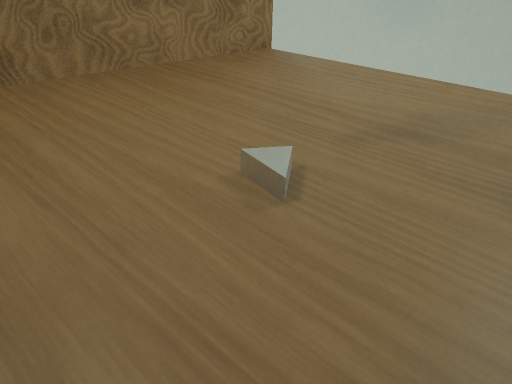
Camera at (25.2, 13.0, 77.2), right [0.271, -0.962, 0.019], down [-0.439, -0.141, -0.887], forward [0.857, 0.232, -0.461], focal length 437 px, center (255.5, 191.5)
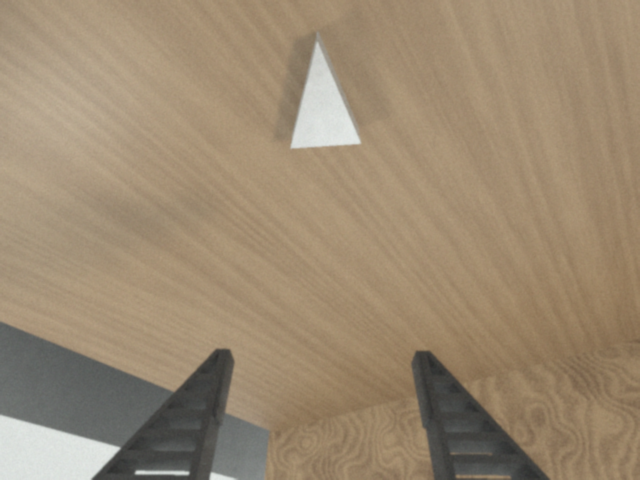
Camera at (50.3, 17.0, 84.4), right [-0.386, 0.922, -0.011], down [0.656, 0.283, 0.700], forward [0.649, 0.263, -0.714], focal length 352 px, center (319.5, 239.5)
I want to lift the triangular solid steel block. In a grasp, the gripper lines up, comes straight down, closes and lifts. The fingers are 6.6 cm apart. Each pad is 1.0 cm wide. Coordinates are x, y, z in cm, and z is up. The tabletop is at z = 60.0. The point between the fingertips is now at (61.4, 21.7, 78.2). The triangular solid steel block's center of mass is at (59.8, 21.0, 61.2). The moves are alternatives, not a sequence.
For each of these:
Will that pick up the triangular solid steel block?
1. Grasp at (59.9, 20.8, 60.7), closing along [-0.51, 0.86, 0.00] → Yes.
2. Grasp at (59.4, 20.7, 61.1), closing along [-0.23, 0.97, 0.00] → Yes.
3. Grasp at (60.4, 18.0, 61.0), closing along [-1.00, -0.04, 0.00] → No.
